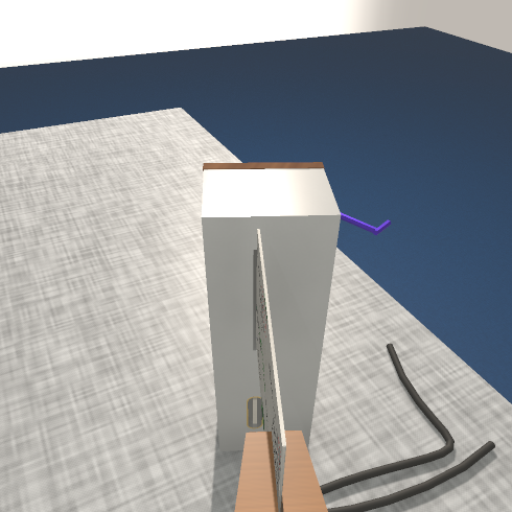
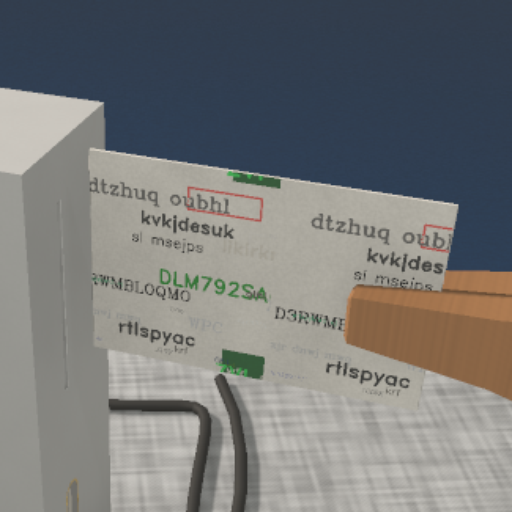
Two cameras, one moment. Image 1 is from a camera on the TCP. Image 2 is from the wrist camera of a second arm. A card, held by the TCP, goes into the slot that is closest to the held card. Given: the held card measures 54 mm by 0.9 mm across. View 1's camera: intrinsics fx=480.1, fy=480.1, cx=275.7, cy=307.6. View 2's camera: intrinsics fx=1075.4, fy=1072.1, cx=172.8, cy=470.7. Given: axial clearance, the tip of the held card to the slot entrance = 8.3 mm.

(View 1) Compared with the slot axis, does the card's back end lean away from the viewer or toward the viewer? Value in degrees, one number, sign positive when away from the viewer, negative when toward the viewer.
0
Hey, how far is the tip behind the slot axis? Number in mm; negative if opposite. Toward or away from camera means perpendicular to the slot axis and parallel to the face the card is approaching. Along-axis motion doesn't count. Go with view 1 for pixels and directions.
-15.1
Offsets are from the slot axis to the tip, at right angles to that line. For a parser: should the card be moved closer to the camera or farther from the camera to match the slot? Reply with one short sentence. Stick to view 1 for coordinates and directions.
It should be moved farther from the camera.
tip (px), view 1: (257, 289)
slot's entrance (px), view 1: (255, 304)
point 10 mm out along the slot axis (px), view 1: (257, 321)
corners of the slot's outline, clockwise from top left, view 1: (253, 251), (258, 250), (257, 349), (253, 350)
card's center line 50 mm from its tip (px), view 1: (267, 392)
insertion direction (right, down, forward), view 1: [-0.09, -0.66, 0.75]
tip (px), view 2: (91, 253)
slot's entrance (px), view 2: (63, 300)
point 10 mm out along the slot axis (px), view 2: (99, 307)
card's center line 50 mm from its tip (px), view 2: (285, 287)
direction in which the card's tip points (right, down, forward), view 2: [-0.95, -0.21, 0.24]
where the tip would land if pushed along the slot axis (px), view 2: (61, 247)
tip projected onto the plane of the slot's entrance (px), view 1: (256, 276)
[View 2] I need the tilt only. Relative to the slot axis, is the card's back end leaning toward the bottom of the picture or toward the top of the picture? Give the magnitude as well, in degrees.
0 degrees
